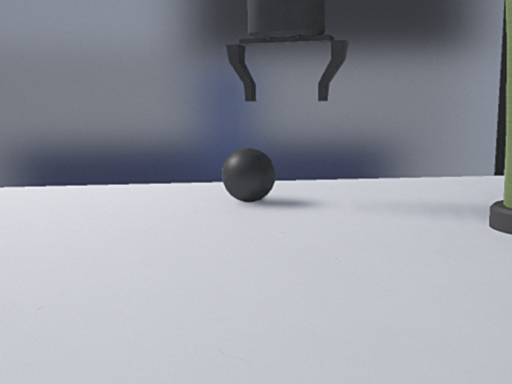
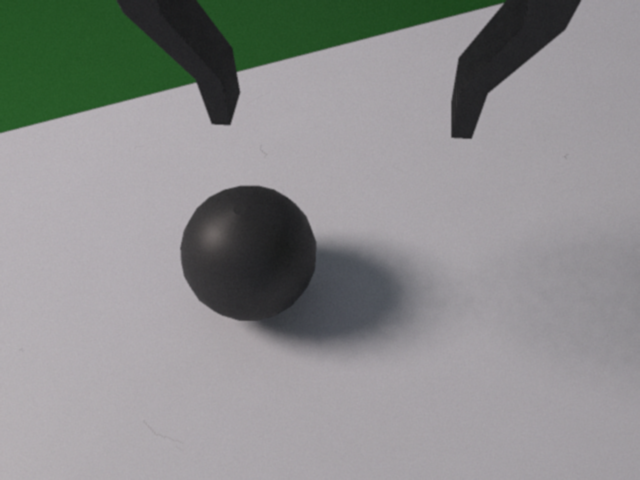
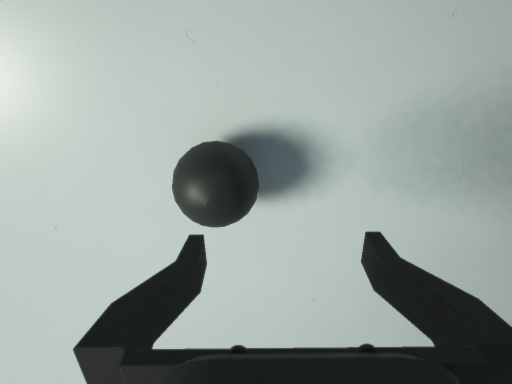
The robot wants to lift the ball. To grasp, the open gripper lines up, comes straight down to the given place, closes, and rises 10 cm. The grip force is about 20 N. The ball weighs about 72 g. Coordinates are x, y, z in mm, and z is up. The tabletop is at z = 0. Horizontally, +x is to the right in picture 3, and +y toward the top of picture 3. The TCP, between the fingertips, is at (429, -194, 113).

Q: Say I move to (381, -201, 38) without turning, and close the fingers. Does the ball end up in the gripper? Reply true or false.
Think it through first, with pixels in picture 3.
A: Open fingertips: (154, 192) and (262, 190)
Their height above the table: 38 mm
Way in: clear.
The fingers overlap it by 23 mm from their tips.
Width at the pads: 58 mm
Once gripped, the pads press on it about 10° from head-on.
Weight: about 72 g
Center of mass: (216, 184), 2 mm horizontally from the middle of where it's gripped
The pads can hold that.
Answer: true

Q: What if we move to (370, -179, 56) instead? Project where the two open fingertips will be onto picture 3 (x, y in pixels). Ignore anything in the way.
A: (123, 173) and (244, 171)

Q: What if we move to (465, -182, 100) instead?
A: (281, 213) and (433, 210)
